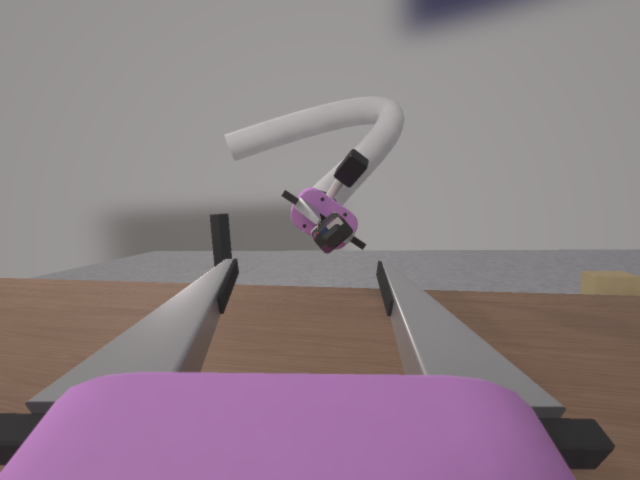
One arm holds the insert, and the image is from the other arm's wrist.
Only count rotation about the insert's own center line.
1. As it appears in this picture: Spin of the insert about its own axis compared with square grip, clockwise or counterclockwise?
Clockwise
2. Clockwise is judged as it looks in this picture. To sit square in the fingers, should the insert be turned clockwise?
No
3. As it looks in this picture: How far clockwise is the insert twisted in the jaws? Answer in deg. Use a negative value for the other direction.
15.5
